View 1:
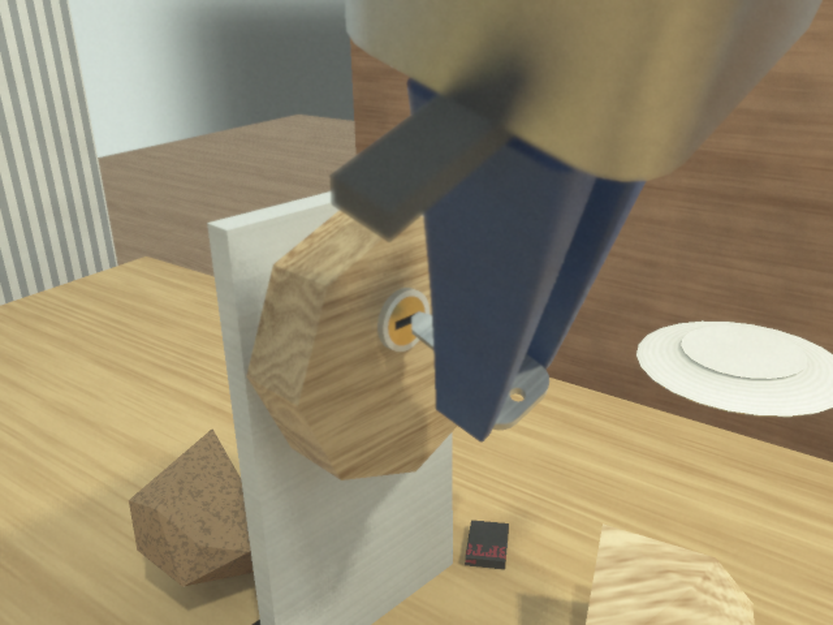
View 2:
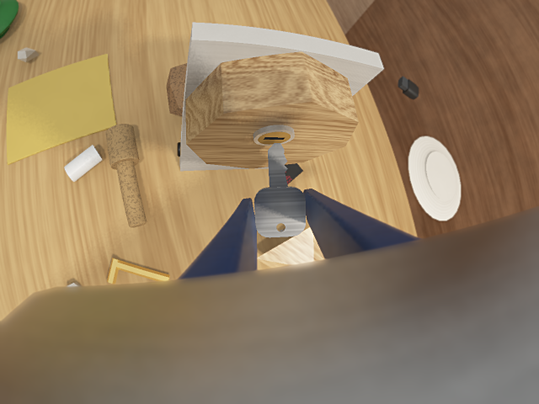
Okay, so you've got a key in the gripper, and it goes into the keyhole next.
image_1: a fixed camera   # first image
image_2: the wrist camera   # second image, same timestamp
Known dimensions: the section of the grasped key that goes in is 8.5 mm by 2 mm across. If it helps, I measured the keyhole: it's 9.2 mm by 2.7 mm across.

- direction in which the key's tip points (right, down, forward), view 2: [-0.05, -0.98, -0.20]
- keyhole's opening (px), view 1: (407, 321)
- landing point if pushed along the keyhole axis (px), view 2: (276, 136)
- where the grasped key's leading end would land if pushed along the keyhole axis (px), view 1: (407, 313)
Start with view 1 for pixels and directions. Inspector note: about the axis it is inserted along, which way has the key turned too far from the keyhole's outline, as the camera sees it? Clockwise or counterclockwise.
counterclockwise
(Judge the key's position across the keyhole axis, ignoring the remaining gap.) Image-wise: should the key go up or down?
Down
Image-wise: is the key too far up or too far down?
Too far up
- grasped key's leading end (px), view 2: (277, 143)
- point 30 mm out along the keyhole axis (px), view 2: (282, 206)
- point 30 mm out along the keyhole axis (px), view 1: (489, 354)
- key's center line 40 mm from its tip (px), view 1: (526, 405)
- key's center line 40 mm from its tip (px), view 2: (281, 233)
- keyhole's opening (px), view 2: (274, 138)
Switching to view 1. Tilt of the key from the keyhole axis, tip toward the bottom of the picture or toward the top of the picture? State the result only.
up
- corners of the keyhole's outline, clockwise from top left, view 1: (394, 321), (418, 311), (418, 320), (395, 330)
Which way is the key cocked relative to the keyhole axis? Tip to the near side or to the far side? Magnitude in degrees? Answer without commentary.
near side, 14°
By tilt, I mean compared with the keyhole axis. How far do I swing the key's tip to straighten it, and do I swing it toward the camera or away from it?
14°, away from the camera
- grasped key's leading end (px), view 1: (415, 316)
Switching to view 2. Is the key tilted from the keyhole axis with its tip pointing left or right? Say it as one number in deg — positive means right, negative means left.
5
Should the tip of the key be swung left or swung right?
It should be swung left.
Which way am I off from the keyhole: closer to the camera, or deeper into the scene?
Closer to the camera.
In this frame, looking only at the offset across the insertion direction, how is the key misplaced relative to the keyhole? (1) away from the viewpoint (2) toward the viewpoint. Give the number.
2
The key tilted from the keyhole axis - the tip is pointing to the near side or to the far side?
near side
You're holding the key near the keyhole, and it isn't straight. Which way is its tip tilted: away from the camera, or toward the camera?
toward
